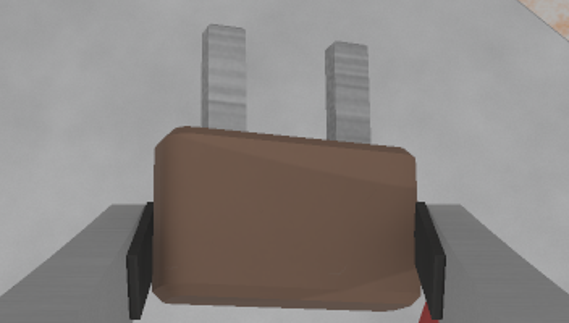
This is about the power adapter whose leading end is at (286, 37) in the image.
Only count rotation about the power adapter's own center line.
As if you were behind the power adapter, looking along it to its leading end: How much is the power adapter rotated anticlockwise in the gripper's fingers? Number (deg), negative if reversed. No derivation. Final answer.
-21

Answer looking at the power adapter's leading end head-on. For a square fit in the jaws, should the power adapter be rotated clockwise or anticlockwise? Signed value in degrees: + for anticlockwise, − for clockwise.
-21

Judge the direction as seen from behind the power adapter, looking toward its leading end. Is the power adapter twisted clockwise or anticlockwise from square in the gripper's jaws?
Clockwise

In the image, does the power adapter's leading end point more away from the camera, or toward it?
Away

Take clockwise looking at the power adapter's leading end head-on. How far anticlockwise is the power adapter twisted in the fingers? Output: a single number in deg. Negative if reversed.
21
